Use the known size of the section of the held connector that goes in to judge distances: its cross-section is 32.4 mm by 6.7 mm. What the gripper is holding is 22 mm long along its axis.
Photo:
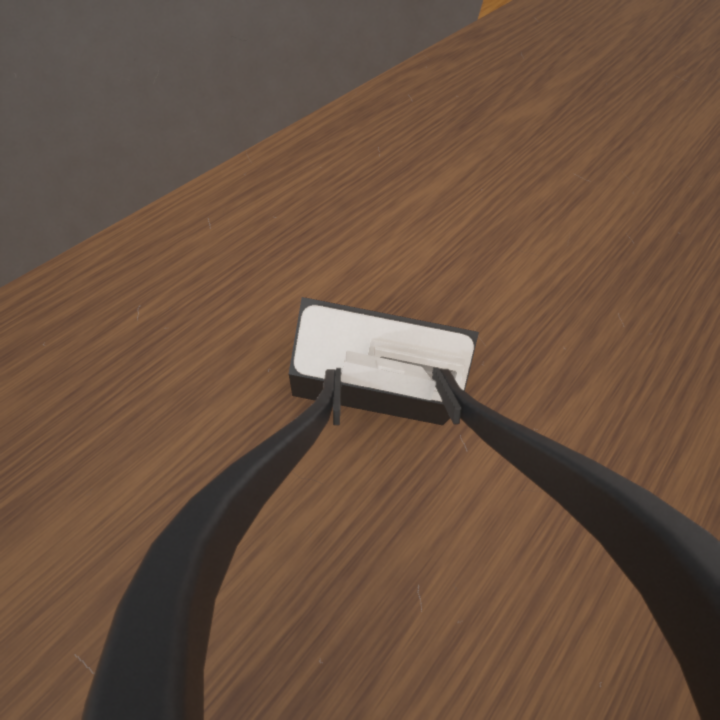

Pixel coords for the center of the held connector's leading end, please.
[383, 366]
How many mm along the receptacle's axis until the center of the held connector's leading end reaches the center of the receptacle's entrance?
Hard to tell when looking along the axis: about 0 to 13 mm. A side view would help.
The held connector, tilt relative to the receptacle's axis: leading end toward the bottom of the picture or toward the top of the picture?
up
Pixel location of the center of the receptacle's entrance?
[416, 372]
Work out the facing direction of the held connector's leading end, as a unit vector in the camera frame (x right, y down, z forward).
[-0.02, -0.24, 0.97]
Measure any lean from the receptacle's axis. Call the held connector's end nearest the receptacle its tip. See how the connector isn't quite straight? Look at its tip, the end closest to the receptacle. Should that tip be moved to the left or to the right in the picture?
Right
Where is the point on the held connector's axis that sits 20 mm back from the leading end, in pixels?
[387, 379]
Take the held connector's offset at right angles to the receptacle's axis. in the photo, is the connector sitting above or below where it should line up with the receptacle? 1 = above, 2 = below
1
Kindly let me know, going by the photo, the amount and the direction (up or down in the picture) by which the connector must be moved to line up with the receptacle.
Down, 3 mm
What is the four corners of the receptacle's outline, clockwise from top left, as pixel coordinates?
[380, 355], [457, 371], [453, 388], [376, 373]
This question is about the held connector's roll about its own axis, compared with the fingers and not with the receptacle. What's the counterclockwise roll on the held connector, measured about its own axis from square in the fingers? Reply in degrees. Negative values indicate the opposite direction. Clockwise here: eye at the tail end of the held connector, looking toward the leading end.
-13
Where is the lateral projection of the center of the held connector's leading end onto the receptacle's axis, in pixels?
[417, 373]
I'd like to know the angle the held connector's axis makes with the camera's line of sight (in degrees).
15°
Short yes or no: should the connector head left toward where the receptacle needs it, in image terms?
No
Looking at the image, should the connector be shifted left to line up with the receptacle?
No
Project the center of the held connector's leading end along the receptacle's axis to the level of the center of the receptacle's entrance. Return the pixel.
[382, 365]
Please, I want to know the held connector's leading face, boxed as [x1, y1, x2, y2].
[343, 350, 422, 382]
